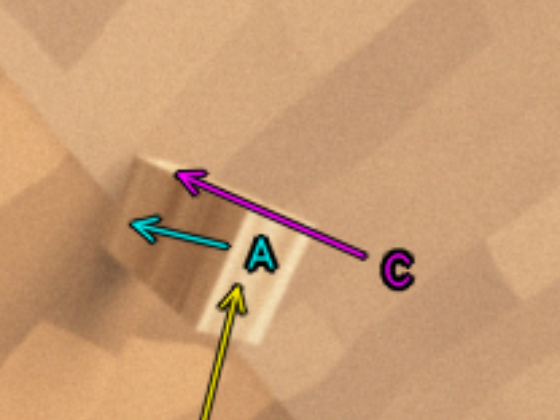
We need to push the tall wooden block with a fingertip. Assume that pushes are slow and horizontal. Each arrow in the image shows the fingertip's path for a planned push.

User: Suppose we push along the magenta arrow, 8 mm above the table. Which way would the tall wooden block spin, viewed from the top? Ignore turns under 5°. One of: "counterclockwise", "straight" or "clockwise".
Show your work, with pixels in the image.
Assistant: The push goes from [363, 255] to [179, 174].
In the image, it goes mostly left.
The center of mass is at [188, 237]. Projected to the push's height, it's at [150, 212].
The push's line passes above the center of mass.
Pushing left, above the center of mass, turns it counterclockwise.
Answer: counterclockwise
